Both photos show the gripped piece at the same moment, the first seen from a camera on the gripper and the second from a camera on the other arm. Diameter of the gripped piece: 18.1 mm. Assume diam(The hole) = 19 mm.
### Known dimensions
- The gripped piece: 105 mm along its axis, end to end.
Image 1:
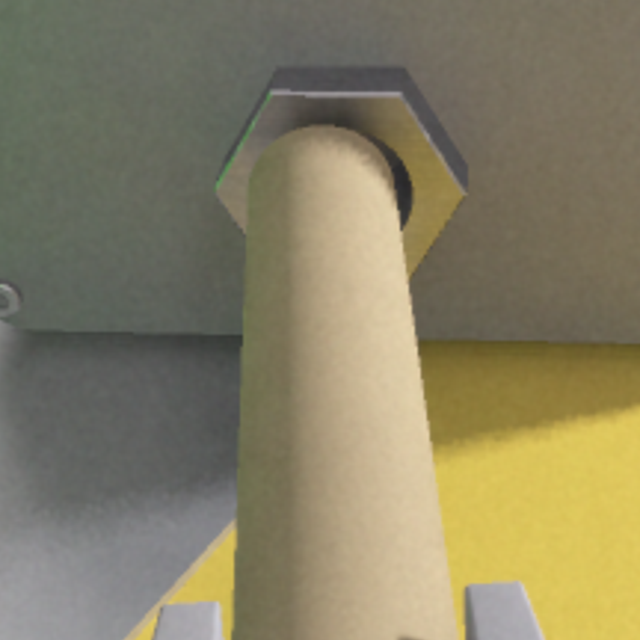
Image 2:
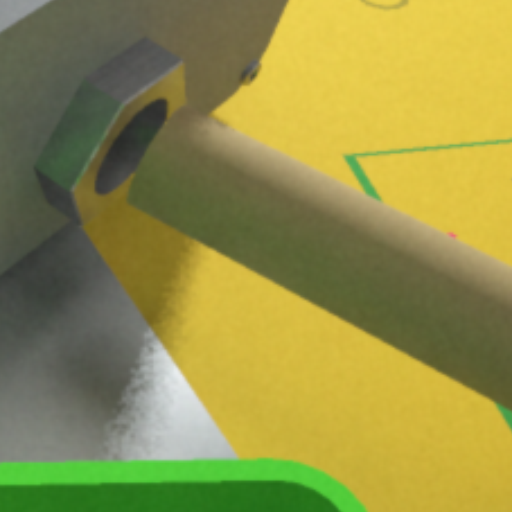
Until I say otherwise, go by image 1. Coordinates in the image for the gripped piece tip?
(321, 192)

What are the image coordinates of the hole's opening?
(338, 194)

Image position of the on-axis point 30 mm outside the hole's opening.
(313, 319)

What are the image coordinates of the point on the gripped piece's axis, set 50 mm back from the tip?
(333, 424)

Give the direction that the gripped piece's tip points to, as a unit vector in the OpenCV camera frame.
[-0.06, -0.41, 0.91]

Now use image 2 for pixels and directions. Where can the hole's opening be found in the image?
(131, 147)

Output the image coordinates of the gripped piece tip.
(157, 155)

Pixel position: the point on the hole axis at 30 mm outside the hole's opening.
(281, 246)

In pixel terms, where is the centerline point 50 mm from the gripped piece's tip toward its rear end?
(450, 307)

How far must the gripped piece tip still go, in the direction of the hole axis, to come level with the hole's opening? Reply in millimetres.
5.5 mm

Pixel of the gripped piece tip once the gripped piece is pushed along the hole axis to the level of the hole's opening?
(130, 138)

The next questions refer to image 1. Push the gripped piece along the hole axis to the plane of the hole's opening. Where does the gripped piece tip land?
(325, 172)

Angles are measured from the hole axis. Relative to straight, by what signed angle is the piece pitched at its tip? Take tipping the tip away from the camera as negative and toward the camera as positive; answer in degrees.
-2°

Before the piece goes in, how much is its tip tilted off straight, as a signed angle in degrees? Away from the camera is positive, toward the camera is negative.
+2°

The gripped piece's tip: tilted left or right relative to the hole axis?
left

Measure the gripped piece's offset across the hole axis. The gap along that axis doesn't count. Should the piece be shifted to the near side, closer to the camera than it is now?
No

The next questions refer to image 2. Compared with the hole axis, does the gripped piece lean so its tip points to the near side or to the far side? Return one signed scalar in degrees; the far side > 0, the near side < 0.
-5

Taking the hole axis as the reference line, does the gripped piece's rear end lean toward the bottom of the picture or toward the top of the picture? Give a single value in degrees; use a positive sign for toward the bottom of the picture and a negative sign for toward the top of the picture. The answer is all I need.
-6

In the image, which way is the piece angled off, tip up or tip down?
Tip down
